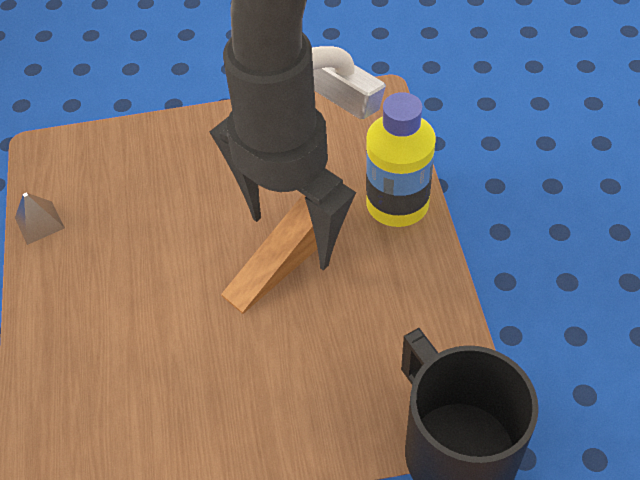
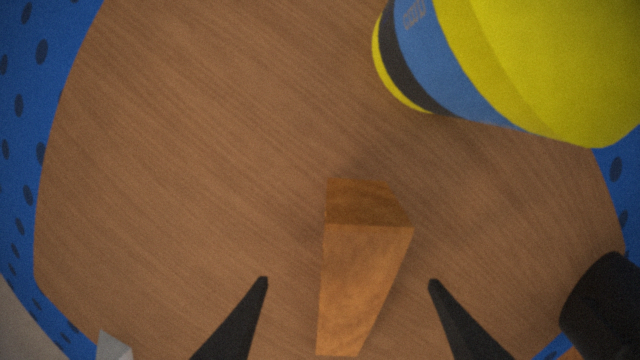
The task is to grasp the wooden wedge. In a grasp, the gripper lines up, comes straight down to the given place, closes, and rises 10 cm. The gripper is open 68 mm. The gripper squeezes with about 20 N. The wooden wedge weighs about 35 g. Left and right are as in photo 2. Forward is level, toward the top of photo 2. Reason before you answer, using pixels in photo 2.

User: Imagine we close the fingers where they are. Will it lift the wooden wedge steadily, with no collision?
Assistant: Open fingertips: [268, 280] and [428, 283]
Their height above the table: 15 mm
Way in: clear.
The fingers overlap it by 14 mm from their tips.
Width at the pads: 23 mm
Once gripped, the pads press on it head-on.
Weight: about 35 g
Center of mass: [350, 277], 4 mm horizontally from the middle of where it's gripped
The pads can hold that.
Answer: Yes
